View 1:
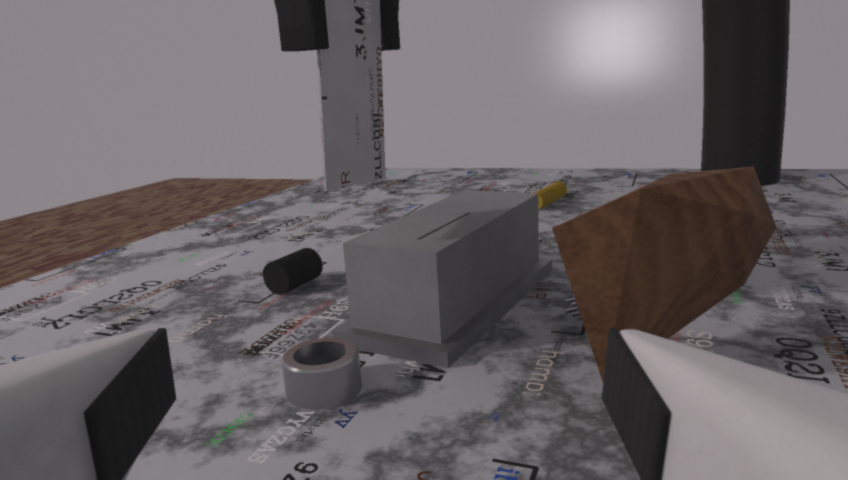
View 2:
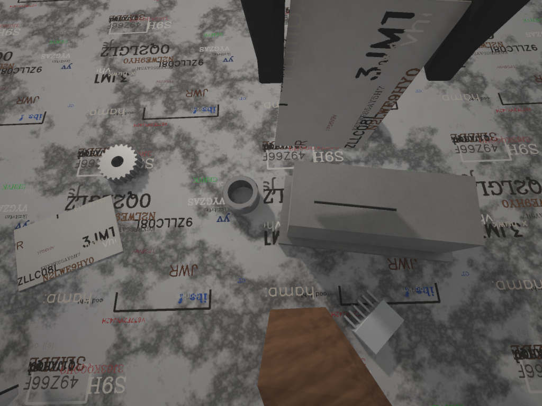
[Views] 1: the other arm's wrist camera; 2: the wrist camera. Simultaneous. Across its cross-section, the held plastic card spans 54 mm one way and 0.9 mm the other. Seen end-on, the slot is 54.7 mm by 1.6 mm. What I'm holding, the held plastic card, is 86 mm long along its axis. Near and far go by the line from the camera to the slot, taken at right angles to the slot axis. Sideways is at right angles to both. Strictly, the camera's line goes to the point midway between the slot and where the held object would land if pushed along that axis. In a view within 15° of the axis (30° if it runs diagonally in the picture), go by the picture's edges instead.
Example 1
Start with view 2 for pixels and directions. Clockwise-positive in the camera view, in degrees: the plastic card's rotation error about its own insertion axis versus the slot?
-6.1°
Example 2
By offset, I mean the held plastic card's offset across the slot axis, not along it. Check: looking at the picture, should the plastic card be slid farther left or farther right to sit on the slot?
Farther right
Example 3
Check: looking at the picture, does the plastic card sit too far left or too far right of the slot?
Too far left
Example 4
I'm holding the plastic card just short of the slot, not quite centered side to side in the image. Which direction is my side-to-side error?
Leftward.
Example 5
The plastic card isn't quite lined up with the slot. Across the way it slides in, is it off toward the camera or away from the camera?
away
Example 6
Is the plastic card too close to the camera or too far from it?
Too far
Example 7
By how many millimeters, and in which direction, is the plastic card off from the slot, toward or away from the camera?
13.2 mm away from the camera
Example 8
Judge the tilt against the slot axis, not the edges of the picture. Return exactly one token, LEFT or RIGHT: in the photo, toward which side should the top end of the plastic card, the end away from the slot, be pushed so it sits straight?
LEFT
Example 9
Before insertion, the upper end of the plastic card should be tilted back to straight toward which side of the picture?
Left
